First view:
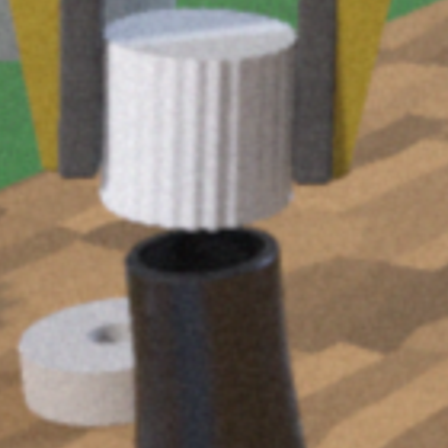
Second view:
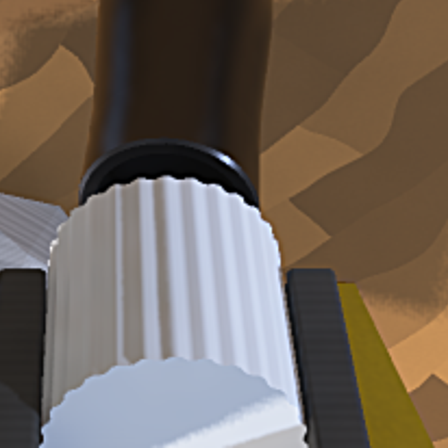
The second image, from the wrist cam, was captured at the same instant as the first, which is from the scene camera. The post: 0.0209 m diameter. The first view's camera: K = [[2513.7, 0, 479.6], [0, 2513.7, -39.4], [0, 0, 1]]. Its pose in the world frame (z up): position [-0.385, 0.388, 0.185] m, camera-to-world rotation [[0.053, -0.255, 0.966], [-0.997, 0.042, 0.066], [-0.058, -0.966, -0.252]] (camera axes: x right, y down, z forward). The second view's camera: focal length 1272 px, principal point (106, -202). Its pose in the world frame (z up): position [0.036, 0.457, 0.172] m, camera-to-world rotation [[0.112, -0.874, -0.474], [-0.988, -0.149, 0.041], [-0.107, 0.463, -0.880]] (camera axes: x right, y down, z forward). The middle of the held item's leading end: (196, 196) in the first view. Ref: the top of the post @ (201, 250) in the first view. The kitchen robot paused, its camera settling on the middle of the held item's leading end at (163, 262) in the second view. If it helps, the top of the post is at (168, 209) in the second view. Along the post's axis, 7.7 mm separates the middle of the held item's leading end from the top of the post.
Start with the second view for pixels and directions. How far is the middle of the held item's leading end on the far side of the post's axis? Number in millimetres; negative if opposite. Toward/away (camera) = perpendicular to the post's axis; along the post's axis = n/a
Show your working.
The second view: leading end at (163, 262), post at (168, 209)
The first view: leading end at (196, 196), post at (201, 250)
Let g be the gap along the axis, d the offset away from the second view's camera, and s the offset to the right in the second view
s ≈ 0.0 mm
In the second view it looks 5.6 mm out along the axis: 0.72 g + 0.7 d = 5.6
In the first view it looks 7.1 mm out along the axis: 0.94 g - 0.35 d - 0.04 s = 7.1
Solving: g = 7.6 mm, d = 0.2 mm
=> 0.2
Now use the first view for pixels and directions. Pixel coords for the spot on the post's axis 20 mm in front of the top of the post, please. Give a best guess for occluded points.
(188, 107)
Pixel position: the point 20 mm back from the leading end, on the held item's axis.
(200, 50)
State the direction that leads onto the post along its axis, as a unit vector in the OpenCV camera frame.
[0.06, 0.97, 0.25]
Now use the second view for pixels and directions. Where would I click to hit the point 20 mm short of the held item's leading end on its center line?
(172, 426)
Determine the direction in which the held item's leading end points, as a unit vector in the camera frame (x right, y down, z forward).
[0.00, -0.46, 0.89]
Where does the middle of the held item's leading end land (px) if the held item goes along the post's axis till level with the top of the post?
(168, 210)
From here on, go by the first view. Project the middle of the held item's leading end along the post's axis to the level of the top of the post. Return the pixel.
(201, 250)
